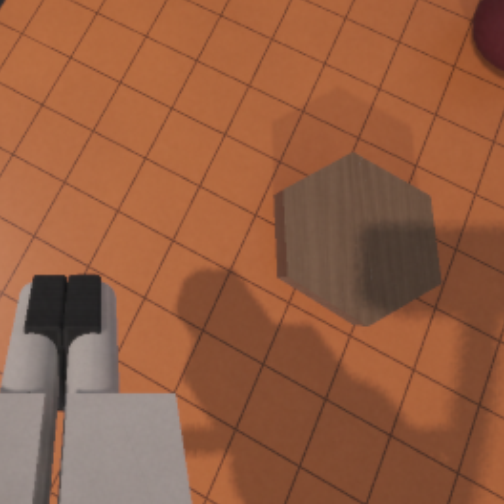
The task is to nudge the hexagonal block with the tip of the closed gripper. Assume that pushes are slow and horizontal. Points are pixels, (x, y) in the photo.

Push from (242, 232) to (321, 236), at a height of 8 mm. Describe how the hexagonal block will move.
It slides along with almost no turn.
